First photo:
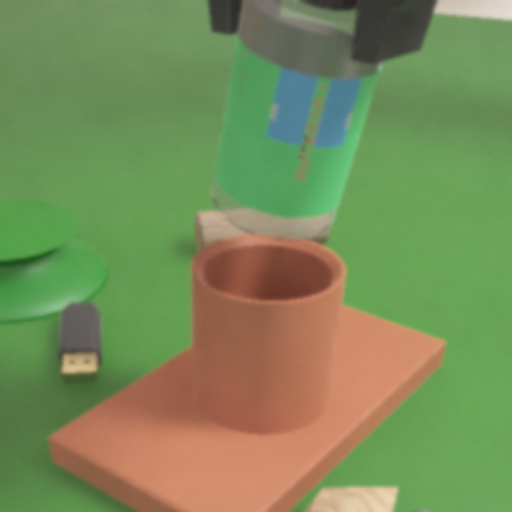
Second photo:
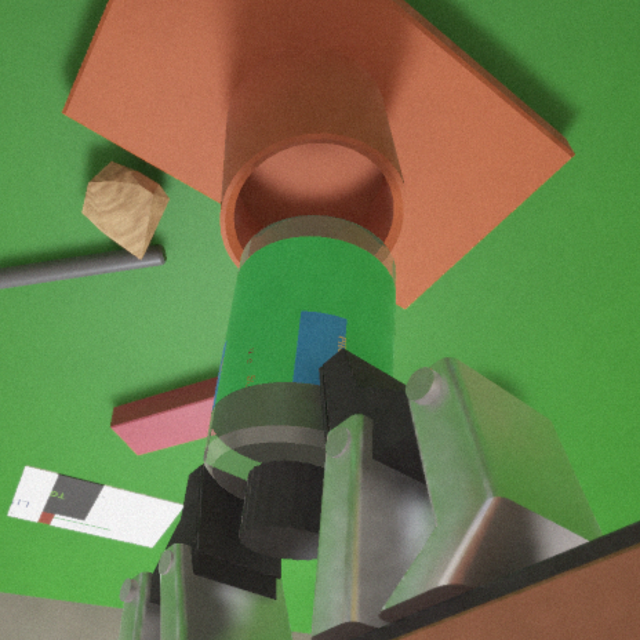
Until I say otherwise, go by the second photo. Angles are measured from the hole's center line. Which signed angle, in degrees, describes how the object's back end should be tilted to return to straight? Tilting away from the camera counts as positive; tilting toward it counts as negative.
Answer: -8°
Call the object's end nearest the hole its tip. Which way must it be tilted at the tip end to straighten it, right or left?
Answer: left
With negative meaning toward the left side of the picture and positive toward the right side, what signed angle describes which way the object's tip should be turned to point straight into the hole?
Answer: -8°
